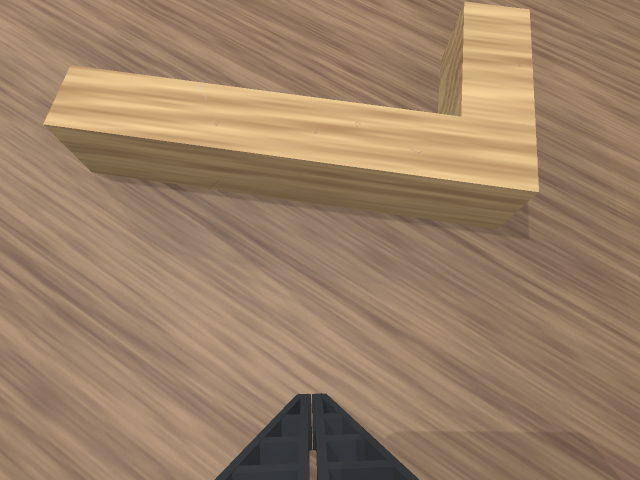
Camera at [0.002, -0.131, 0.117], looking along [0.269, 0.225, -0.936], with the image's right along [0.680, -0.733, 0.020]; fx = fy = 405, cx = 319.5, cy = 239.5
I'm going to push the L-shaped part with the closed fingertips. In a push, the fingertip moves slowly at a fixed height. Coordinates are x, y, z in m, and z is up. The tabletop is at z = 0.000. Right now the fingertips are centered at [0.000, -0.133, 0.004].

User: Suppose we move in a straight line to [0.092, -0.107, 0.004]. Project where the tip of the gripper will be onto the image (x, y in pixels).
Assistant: [447, 127]

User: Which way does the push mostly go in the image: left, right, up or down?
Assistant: up

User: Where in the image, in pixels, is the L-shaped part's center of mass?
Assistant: [344, 134]

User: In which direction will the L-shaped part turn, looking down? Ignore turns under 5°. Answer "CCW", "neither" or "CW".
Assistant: CCW
